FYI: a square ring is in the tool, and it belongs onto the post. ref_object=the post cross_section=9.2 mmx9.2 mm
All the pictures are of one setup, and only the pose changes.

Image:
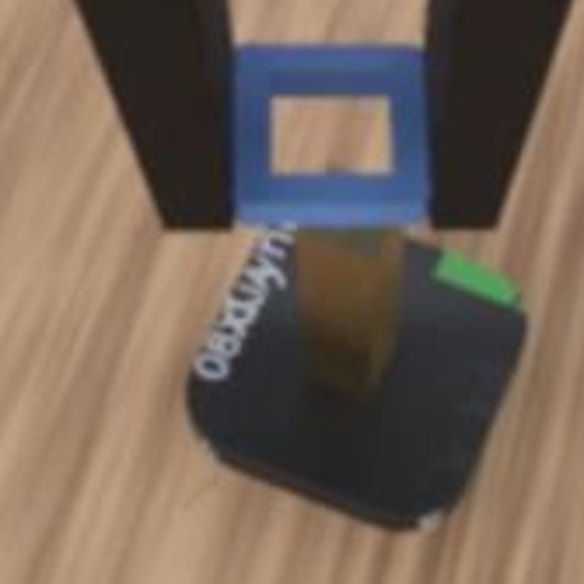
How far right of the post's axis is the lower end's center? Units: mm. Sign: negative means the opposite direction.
-2.1
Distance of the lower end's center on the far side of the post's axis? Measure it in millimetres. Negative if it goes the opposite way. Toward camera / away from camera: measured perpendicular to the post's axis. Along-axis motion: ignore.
0.7
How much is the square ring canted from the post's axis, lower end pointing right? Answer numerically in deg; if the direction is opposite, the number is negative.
0
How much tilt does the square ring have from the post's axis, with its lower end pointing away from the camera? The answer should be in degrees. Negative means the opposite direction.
0

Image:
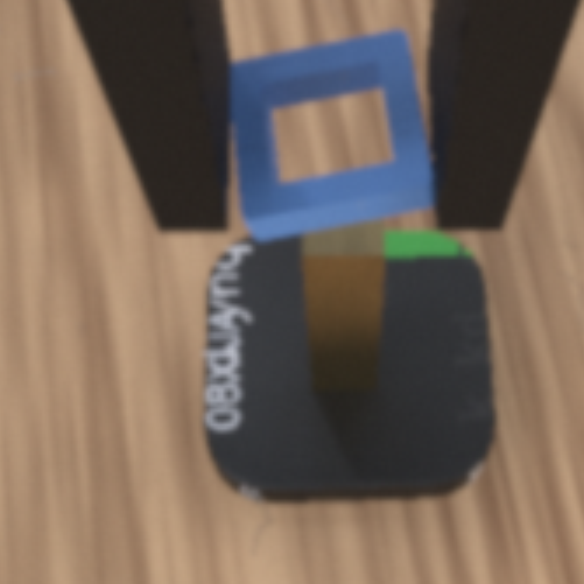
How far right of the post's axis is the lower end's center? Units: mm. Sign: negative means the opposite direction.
-0.7
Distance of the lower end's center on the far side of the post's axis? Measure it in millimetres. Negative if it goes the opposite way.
-1.7
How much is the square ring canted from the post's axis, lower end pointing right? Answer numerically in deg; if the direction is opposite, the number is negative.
11
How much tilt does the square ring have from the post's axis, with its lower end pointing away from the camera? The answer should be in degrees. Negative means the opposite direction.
0

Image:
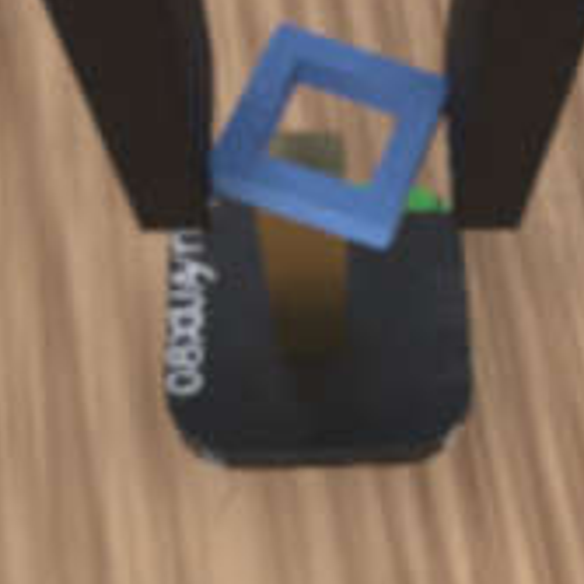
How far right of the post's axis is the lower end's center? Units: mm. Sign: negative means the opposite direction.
3.4
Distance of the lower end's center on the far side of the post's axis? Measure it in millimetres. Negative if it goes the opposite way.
-2.0
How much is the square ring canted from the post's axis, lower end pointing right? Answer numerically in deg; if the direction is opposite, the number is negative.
-1
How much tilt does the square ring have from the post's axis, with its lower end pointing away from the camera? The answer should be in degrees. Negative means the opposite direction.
-2

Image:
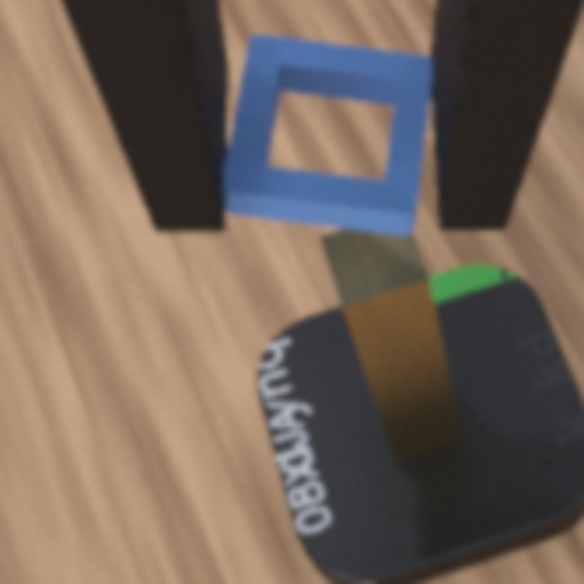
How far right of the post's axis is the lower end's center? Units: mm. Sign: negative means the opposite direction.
-1.0
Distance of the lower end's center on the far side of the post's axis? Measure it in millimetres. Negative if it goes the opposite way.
7.7
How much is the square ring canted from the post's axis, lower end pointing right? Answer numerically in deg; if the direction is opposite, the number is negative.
-9
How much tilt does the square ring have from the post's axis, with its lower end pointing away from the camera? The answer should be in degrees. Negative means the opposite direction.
7

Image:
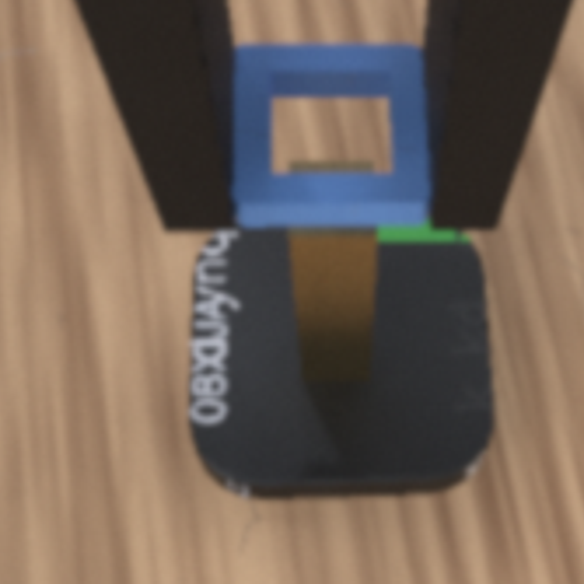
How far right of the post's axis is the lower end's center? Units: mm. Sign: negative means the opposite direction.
0.0
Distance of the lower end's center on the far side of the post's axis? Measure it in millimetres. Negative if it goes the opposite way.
0.0
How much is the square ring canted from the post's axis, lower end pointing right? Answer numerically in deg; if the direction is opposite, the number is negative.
0
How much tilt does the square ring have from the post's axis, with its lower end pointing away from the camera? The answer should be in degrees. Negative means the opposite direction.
0

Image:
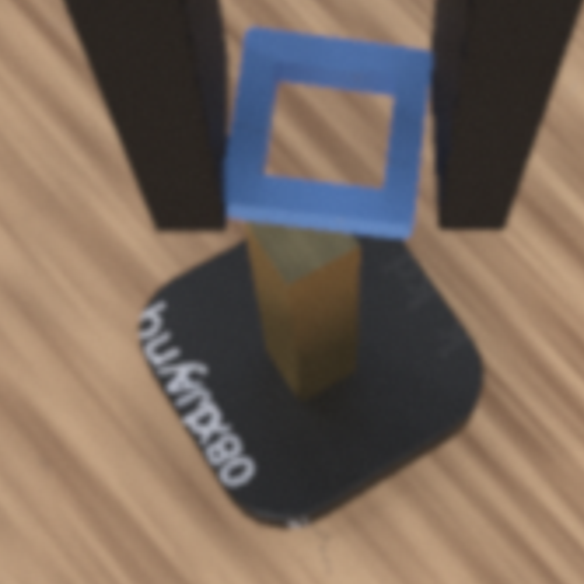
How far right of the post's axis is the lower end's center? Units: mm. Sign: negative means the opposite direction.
3.4
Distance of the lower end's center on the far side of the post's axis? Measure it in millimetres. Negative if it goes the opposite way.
2.0
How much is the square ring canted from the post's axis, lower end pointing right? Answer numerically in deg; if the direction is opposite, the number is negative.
1
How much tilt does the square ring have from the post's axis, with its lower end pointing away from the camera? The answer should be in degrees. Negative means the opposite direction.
8

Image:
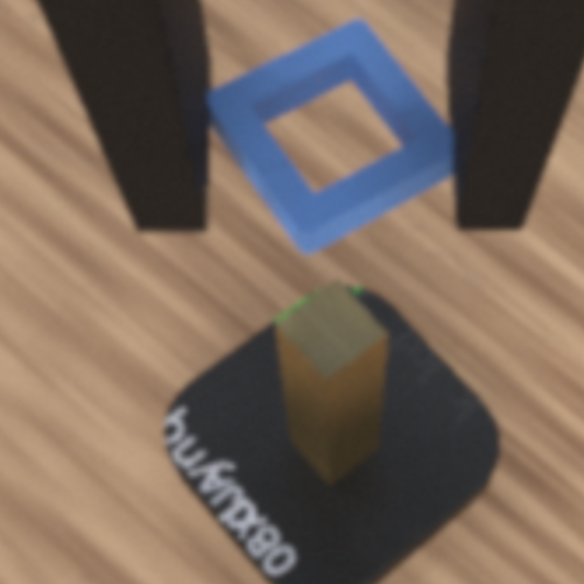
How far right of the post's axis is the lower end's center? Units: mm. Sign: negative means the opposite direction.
0.7
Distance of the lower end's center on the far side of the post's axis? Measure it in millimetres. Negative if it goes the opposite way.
7.8
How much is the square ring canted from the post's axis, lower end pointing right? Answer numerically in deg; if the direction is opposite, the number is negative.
0
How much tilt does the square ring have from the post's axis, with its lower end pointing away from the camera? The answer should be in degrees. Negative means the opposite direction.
0

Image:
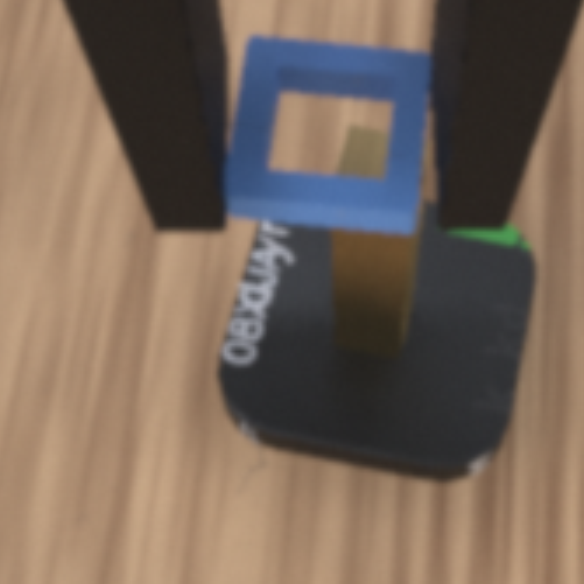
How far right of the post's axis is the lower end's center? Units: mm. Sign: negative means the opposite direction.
-5.1
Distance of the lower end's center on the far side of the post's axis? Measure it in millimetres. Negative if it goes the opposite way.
-4.9
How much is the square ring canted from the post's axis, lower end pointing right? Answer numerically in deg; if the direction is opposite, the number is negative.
2
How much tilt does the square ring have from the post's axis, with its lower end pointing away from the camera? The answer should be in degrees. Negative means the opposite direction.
1
